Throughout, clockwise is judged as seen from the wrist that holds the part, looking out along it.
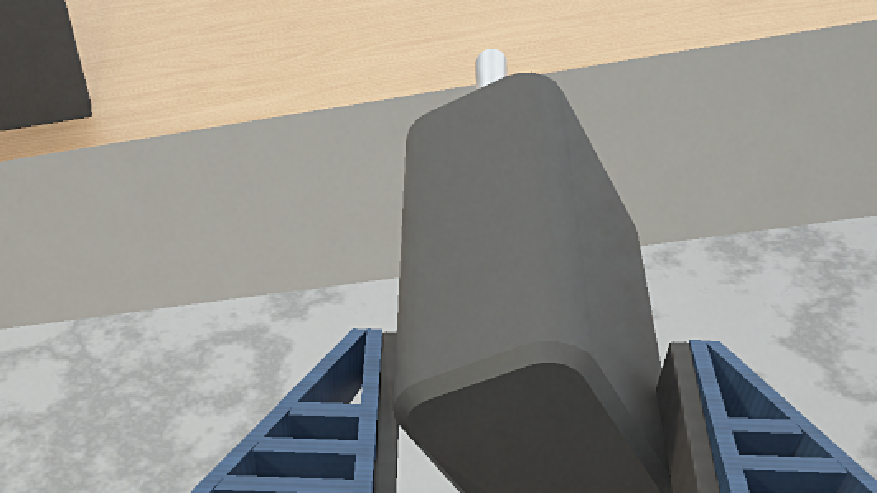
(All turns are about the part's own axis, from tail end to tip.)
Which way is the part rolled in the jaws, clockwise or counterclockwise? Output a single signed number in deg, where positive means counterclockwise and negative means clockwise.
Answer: +31
